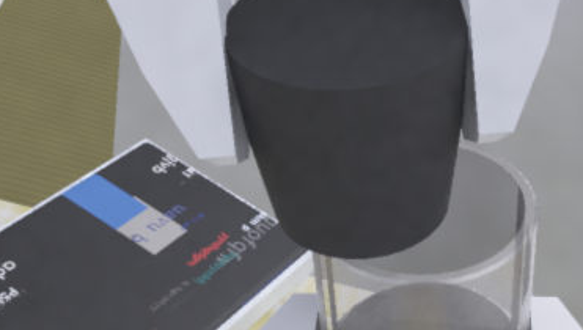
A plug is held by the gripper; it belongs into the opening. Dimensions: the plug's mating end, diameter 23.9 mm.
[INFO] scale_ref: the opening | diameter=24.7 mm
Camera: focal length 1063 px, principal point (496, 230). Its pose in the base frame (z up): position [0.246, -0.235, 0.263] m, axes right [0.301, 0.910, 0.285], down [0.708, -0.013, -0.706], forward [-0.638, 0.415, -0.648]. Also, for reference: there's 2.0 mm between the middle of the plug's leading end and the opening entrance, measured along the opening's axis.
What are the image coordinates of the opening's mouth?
(423, 204)

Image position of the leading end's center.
(362, 200)

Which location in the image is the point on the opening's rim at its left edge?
(320, 208)

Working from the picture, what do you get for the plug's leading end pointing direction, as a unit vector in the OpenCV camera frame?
[-0.01, 0.75, 0.66]

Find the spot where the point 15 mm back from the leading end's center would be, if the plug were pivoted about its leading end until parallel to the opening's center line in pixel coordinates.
(355, 94)

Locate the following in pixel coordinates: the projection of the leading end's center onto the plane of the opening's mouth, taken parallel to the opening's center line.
(363, 213)

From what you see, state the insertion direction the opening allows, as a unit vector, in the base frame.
[0.10, 0.23, -0.97]

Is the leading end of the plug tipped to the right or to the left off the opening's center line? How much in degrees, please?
right, 1.0 deg

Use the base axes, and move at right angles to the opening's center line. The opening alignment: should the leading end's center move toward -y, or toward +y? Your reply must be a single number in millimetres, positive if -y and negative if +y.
-7.1

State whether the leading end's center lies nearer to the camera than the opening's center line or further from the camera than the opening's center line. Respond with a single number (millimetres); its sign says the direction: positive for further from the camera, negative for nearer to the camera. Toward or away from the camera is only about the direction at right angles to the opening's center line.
-1.2

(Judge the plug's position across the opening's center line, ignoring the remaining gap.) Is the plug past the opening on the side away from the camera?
No

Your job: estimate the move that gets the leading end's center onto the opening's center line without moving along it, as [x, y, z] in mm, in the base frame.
[0.3, 7.1, 1.8]

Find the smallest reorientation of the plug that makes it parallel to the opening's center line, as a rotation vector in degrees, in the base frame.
[-1, 0, 0]

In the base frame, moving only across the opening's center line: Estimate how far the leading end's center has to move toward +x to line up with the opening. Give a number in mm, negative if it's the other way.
+0.3

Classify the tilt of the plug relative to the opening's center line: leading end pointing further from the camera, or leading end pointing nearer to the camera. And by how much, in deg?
further, 0.1 deg

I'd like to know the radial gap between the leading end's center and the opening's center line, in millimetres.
7.3 mm
